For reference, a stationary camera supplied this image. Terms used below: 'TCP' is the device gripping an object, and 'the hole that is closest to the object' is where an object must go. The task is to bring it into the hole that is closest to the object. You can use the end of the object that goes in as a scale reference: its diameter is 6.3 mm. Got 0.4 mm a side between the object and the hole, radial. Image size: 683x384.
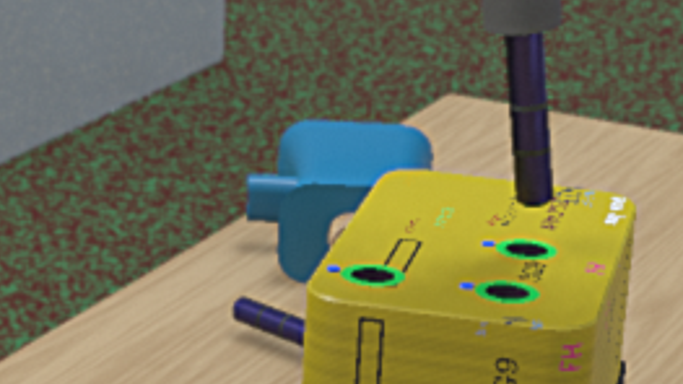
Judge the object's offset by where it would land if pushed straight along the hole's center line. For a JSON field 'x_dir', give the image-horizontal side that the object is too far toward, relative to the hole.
right

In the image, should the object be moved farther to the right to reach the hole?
No

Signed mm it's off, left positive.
-0.8 mm

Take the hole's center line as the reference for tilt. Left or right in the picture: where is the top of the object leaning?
Left

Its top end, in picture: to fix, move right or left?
right

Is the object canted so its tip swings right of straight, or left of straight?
Right
